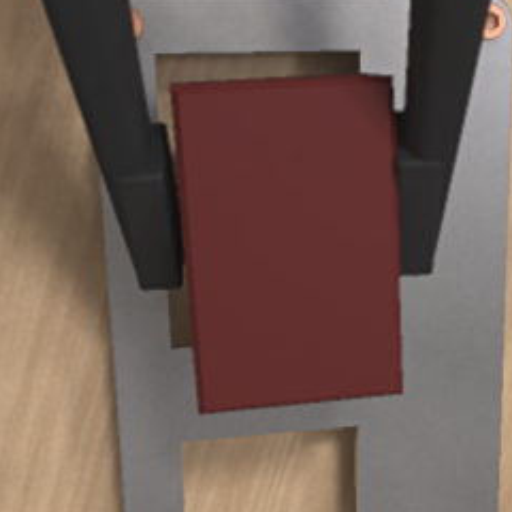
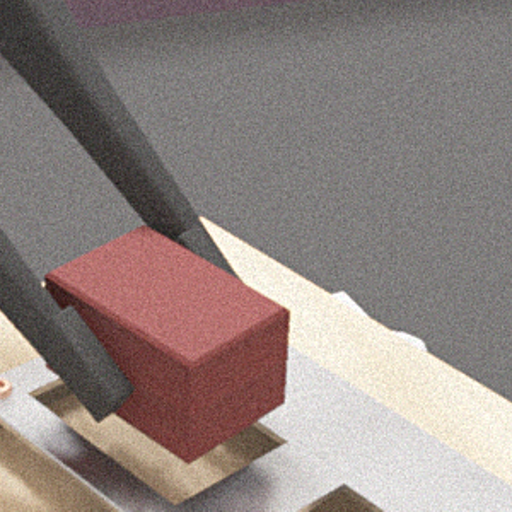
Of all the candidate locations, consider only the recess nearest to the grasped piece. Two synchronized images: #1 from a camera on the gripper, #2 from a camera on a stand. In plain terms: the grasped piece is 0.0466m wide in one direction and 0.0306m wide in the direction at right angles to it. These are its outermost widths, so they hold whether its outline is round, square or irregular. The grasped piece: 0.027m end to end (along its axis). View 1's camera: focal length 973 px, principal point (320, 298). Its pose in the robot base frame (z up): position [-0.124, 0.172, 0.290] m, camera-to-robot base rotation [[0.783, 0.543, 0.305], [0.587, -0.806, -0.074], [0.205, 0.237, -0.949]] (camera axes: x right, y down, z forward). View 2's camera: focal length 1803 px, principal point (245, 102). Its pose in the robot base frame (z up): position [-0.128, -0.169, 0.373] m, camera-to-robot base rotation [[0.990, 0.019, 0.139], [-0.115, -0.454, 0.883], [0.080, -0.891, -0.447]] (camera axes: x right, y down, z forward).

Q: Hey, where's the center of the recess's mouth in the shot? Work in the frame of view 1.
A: (264, 201)

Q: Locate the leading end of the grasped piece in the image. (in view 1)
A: (273, 219)

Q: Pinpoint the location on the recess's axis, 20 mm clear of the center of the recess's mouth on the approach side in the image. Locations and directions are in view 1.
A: (283, 220)

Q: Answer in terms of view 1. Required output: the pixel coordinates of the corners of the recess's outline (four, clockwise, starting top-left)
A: (154, 53), (360, 50), (361, 334), (170, 348)

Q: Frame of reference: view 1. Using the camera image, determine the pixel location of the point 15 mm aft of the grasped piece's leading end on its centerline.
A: (283, 235)

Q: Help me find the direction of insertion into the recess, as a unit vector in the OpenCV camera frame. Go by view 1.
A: [-0.21, -0.24, 0.95]

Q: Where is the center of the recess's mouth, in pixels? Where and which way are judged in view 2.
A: (156, 417)

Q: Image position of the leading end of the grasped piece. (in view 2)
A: (164, 388)

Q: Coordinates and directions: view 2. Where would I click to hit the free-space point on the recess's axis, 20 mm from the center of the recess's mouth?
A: (161, 345)

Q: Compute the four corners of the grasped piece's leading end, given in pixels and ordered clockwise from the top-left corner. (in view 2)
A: (51, 371), (142, 321), (279, 406), (188, 464)

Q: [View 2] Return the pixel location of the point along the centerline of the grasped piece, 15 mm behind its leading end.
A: (165, 335)

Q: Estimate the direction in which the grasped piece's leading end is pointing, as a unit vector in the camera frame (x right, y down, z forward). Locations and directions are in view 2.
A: [-0.04, 0.88, 0.48]

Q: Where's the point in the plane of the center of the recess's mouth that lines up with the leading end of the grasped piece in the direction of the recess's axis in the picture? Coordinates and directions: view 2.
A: (161, 420)

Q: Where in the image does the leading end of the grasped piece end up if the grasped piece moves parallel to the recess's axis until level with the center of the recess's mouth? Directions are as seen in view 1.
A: (265, 211)

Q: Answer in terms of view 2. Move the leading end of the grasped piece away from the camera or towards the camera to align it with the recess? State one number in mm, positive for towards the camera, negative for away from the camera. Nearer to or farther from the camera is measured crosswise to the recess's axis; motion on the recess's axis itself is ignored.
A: -1

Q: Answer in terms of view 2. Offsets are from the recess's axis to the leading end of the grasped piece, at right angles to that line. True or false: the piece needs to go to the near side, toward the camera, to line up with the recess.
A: False

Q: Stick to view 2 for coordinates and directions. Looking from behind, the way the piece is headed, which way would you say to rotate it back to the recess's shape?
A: Clockwise.

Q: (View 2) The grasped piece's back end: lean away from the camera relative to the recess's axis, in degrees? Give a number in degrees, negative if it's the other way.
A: -2

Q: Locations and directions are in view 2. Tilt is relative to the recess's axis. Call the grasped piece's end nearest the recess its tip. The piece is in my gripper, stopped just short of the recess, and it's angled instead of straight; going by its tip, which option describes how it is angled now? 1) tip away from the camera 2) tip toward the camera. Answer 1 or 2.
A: 1

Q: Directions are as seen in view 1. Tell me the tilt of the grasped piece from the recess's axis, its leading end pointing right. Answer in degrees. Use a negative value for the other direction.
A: 3

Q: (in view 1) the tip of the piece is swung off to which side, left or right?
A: right
